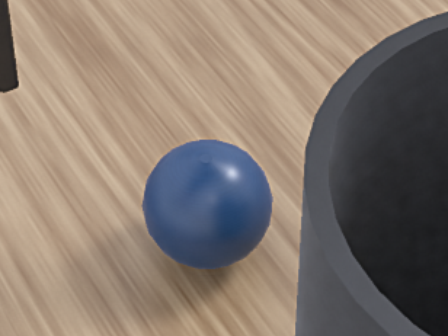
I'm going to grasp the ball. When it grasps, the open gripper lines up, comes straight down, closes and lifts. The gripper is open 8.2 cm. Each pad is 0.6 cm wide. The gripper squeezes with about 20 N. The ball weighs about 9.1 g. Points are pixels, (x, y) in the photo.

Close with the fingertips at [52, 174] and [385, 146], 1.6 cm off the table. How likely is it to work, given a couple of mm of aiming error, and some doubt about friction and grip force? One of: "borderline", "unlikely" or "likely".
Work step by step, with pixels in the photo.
Way in: clear.
The fingers overlap it by 1.0 cm from their tips.
They meet a corner or a slope.
That's too steep for friction to hold.
Answer: unlikely
